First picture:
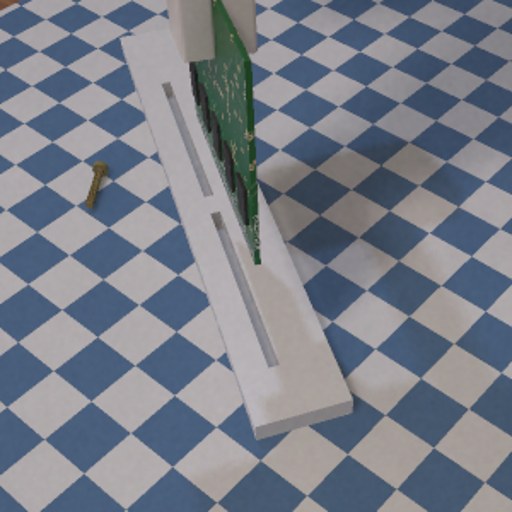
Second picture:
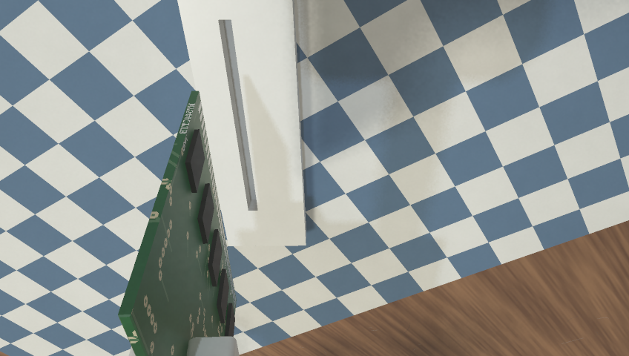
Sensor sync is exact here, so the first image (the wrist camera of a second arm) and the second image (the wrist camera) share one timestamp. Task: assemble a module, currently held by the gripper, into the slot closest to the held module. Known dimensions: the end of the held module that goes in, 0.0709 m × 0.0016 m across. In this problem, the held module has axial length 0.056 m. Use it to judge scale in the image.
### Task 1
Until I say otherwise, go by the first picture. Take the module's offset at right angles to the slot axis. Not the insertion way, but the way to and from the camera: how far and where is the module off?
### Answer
1.7 mm too far from the camera
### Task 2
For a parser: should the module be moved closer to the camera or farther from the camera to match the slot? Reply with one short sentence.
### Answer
It should be moved closer to the camera.
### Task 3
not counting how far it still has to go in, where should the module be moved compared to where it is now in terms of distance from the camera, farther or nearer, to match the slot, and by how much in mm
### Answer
nearer, 1.7 mm
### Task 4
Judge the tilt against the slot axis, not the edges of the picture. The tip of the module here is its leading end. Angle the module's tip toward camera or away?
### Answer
away
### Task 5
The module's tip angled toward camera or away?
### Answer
toward
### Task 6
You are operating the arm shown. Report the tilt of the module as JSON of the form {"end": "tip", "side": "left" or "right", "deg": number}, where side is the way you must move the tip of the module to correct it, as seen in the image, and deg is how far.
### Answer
{"end": "tip", "side": "right", "deg": 3}
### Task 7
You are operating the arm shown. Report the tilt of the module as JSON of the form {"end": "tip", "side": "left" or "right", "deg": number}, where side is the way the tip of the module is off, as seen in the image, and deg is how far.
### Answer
{"end": "tip", "side": "left", "deg": 3}
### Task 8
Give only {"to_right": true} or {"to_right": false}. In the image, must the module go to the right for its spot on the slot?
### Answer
{"to_right": true}
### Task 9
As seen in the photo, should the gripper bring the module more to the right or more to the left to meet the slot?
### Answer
It should bring it more to the right.
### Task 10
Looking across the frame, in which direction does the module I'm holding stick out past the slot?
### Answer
To the left.
